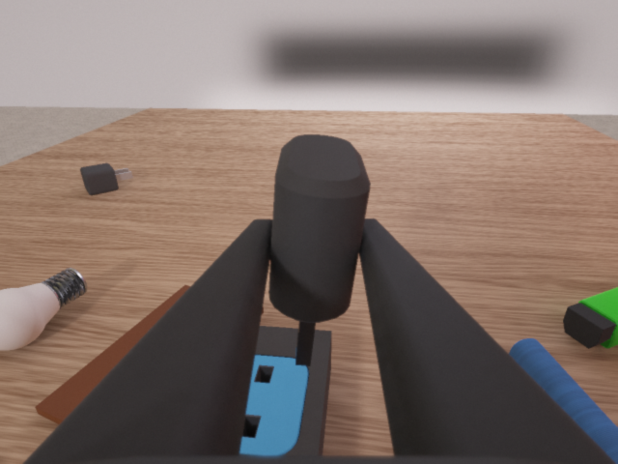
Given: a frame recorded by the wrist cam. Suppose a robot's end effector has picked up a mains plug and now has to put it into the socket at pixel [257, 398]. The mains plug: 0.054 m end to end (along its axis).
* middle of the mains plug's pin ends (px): (303, 330)
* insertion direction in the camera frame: [0.01, 0.89, 0.46]
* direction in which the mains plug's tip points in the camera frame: [-0.09, 0.88, 0.47]
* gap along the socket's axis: 35 mm
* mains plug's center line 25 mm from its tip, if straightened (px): (301, 257)
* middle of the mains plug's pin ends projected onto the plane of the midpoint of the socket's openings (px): (305, 412)
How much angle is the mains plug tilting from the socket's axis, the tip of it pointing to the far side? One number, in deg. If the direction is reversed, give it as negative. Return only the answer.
1
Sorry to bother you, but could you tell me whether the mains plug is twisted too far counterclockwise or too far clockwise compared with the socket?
Counterclockwise
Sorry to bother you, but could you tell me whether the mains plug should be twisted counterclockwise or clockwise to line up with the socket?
Clockwise
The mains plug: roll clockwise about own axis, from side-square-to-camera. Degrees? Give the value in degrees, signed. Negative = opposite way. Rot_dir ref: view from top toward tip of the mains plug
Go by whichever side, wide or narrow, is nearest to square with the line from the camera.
-3
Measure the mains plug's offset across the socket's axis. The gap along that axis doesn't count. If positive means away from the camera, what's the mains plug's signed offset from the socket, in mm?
-8 mm
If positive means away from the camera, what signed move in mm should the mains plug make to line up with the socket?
+8 mm
